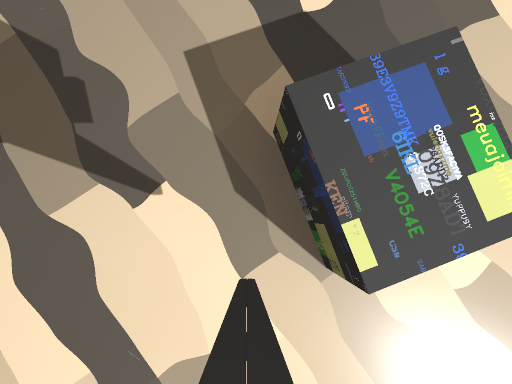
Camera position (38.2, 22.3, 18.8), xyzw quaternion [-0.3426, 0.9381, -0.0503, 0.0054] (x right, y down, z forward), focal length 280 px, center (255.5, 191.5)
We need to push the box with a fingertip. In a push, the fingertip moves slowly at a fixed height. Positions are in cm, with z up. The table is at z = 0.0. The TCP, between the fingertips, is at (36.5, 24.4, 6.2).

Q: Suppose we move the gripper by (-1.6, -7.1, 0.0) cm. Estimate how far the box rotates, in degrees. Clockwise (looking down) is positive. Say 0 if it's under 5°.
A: 0
